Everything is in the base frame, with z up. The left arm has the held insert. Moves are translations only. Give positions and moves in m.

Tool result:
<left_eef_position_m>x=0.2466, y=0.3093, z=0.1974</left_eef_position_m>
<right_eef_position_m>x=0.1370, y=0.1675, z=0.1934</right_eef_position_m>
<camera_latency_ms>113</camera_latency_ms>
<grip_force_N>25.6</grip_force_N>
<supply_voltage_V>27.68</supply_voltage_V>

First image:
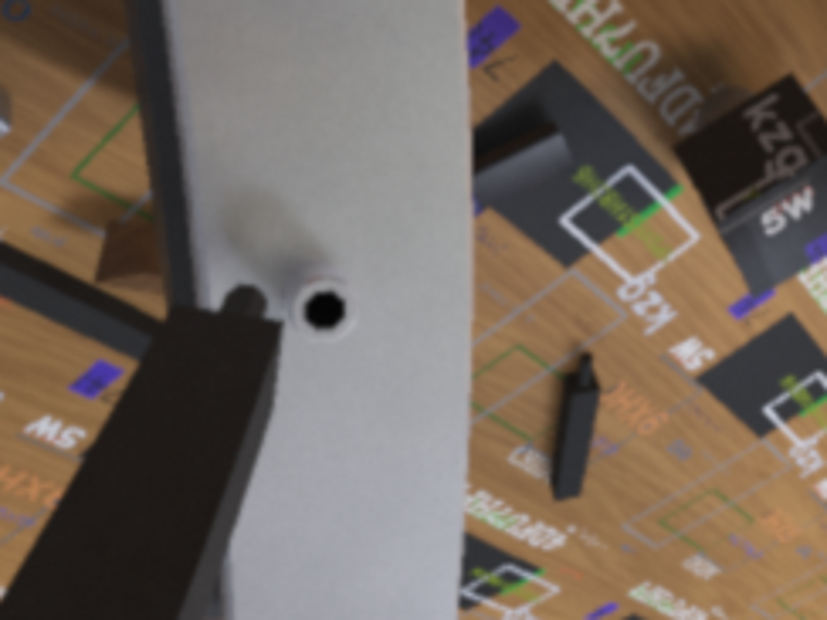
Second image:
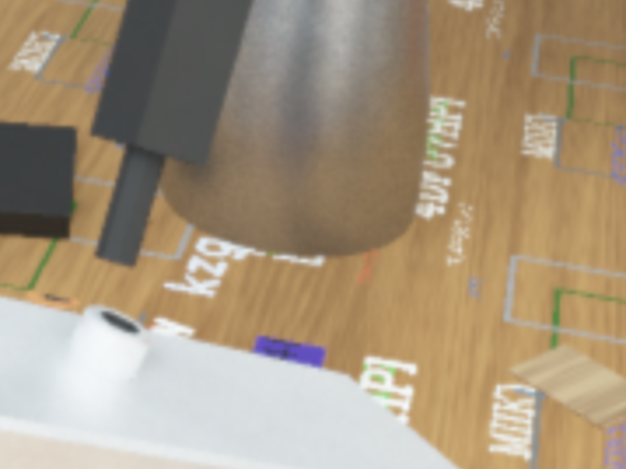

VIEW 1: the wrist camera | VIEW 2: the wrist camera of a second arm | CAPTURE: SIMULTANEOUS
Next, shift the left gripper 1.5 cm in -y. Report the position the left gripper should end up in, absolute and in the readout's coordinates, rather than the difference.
x=0.2466, y=0.2943, z=0.1974
